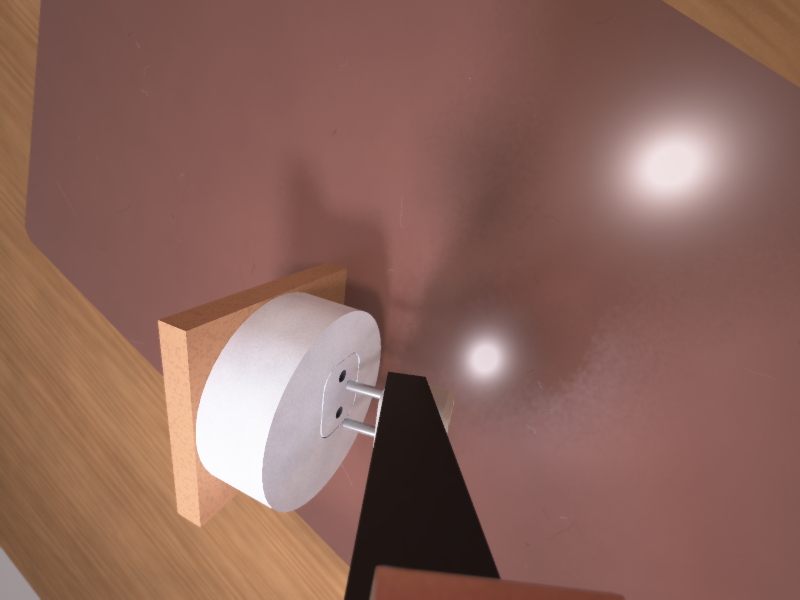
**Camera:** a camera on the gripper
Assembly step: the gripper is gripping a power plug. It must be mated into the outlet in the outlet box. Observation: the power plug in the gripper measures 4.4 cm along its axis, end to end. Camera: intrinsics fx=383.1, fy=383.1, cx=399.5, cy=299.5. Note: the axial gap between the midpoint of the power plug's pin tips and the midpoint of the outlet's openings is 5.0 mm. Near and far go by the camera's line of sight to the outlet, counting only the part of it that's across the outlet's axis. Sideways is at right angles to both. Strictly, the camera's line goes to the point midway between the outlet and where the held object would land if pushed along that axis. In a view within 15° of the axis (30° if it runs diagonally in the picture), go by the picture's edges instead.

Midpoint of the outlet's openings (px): (340, 394)
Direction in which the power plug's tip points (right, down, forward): [-0.96, -0.21, 0.21]
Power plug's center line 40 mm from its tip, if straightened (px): (434, 440)
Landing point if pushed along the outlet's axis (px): (335, 399)
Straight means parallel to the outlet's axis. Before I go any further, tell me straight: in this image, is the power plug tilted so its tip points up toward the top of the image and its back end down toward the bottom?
No
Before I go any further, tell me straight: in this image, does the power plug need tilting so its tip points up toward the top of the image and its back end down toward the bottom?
Yes
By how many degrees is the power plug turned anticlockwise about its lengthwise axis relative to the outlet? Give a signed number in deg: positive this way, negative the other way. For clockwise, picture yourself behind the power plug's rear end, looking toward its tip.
-0.9
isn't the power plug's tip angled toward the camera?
yes
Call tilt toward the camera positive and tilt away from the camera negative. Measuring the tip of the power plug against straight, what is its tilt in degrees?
+6.0°
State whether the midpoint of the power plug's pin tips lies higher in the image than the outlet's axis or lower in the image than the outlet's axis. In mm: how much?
Lower, 2.8 mm
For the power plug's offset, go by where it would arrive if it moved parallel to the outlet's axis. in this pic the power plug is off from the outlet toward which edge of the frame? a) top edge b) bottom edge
b
